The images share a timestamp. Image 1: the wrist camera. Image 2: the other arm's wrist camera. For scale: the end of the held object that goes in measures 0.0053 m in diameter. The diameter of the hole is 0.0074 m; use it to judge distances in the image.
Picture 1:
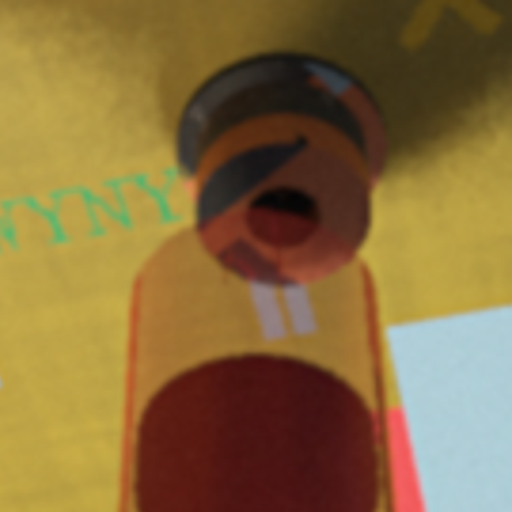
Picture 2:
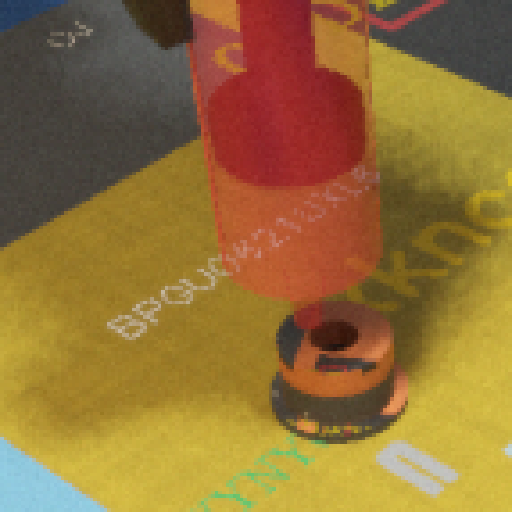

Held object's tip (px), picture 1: (253, 226)
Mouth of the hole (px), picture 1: (283, 217)
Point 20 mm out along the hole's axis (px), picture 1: (288, 360)
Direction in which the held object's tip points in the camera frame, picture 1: [-0.01, -0.78, 0.63]
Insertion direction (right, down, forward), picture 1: [-0.01, -0.78, 0.63]
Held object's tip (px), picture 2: (309, 321)
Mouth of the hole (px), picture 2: (334, 336)
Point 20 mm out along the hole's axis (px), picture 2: (322, 218)
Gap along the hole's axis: 3 mm
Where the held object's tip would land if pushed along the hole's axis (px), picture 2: (311, 338)
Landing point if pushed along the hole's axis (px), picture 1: (252, 205)
